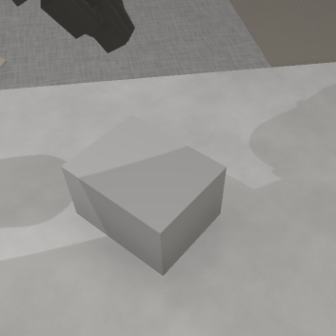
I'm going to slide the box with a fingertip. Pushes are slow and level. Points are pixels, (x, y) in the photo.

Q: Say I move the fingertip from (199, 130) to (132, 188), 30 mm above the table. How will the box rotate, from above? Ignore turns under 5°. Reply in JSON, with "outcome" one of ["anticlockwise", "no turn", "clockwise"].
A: {"outcome": "anticlockwise"}
